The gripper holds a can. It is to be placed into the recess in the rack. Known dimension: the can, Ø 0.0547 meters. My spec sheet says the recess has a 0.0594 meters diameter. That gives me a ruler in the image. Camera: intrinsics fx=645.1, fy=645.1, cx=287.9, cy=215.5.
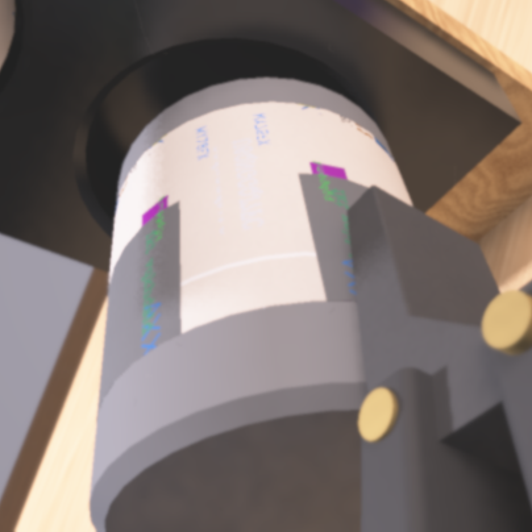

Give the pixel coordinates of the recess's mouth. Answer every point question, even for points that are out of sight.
(232, 179)

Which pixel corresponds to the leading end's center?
(258, 191)

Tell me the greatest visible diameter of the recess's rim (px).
292 px

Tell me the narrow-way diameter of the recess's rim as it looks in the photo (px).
225 px

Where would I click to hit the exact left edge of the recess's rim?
(86, 183)

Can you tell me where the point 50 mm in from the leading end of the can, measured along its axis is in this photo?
(291, 413)

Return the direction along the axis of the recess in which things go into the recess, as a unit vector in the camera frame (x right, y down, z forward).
[-0.07, -0.68, 0.73]

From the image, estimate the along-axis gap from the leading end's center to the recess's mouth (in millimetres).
4 mm

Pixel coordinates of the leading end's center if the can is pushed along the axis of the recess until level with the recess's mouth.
(257, 179)

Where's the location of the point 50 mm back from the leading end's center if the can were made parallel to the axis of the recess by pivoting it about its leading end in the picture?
(270, 415)

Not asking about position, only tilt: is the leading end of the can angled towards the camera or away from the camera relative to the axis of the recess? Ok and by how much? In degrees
0 degrees

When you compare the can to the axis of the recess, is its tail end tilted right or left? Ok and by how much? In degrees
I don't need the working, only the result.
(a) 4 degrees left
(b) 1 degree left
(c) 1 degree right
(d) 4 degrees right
d

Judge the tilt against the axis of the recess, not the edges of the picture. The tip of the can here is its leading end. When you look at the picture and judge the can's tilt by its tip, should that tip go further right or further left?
The tip should go further right.
